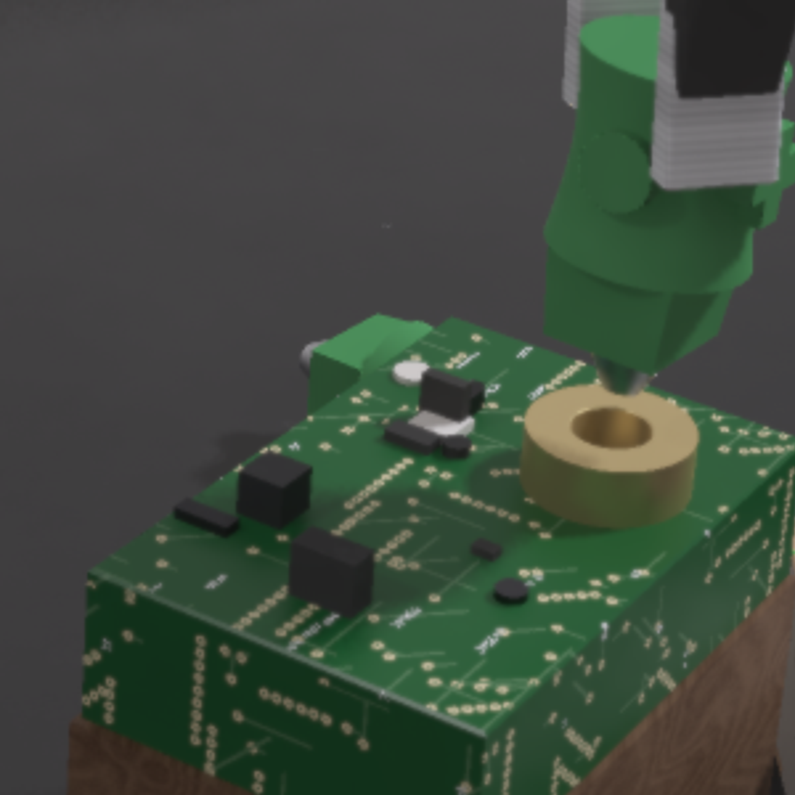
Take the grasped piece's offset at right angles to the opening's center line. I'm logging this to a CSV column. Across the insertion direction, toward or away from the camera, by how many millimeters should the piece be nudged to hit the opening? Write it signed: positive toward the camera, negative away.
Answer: -7.8
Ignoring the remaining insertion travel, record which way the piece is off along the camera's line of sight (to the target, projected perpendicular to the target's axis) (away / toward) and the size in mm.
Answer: Toward, 7.8 mm
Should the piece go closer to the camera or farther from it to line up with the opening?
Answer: Farther
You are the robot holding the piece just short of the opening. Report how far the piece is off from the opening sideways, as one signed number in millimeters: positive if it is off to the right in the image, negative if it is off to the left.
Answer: +0.8 mm
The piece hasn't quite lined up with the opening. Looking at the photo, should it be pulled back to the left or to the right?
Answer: It should be pulled back to the left.
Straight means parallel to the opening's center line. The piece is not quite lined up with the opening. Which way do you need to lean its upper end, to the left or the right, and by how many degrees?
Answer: To the left, 4°
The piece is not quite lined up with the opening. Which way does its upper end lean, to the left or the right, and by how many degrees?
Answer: To the right, 4°
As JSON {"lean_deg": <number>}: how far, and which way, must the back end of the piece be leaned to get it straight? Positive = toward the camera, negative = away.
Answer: {"lean_deg": 4}
